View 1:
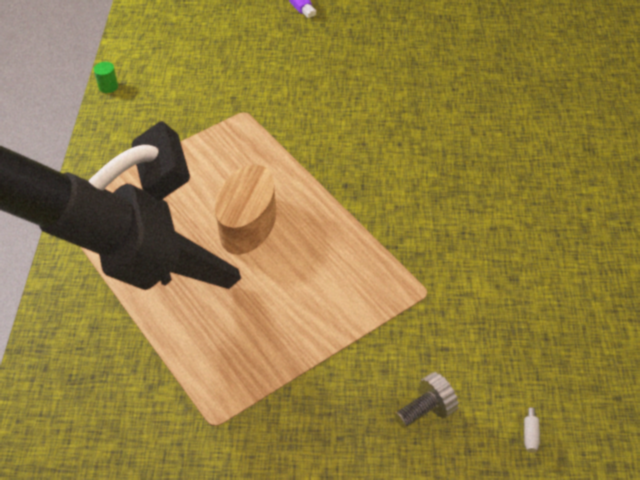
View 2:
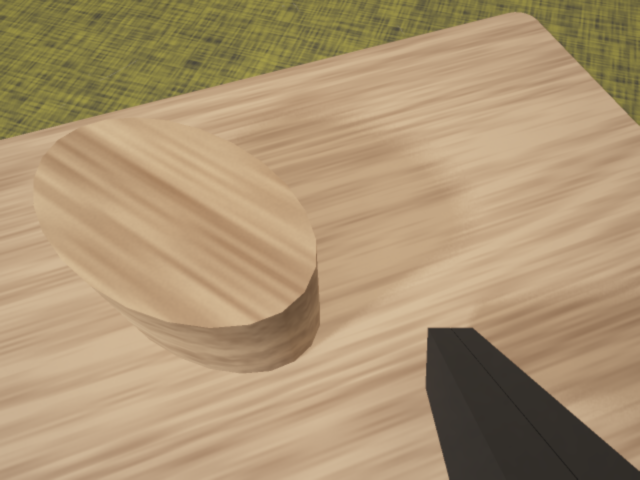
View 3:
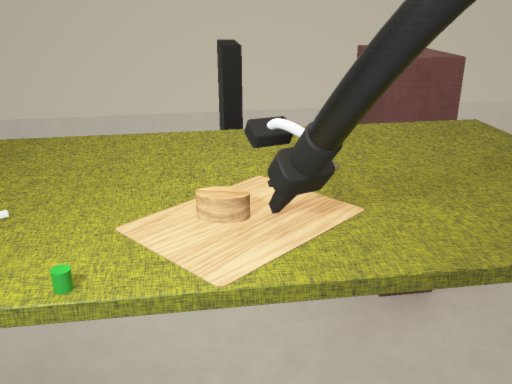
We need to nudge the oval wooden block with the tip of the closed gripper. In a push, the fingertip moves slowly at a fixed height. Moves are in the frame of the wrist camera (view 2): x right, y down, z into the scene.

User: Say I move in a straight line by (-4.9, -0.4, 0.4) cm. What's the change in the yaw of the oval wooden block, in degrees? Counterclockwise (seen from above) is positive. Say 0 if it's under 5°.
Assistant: -8

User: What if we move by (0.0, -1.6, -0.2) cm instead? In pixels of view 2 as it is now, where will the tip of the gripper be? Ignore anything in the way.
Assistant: (449, 299)

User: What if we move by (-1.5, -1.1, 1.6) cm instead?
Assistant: (387, 308)
